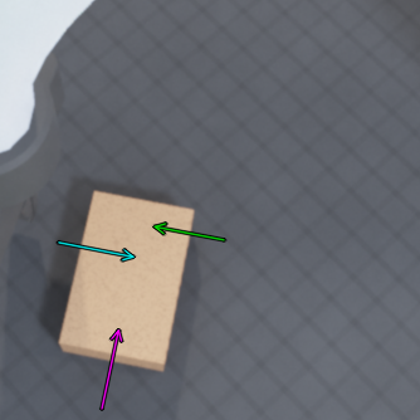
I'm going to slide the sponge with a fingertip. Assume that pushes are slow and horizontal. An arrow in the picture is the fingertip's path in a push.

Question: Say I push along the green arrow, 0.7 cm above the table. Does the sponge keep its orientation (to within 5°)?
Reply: No.
